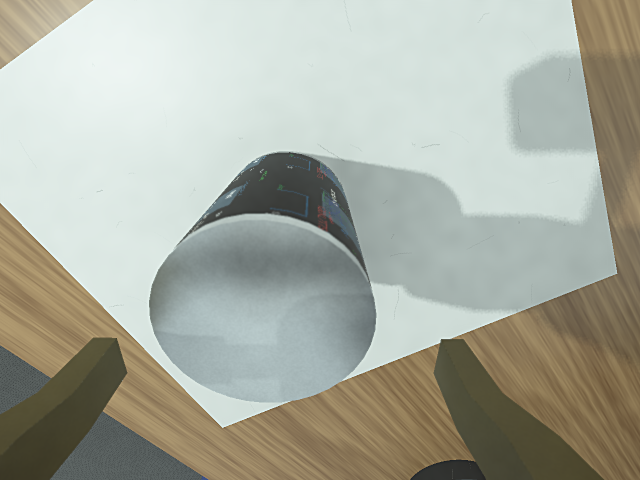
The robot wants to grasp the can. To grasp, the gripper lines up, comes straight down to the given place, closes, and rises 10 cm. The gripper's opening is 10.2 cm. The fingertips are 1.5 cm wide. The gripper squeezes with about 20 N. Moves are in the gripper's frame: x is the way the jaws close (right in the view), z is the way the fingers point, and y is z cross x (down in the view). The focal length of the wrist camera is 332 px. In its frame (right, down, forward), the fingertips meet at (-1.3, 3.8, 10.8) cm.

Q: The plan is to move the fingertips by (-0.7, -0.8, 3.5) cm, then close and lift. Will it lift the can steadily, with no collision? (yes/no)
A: yes
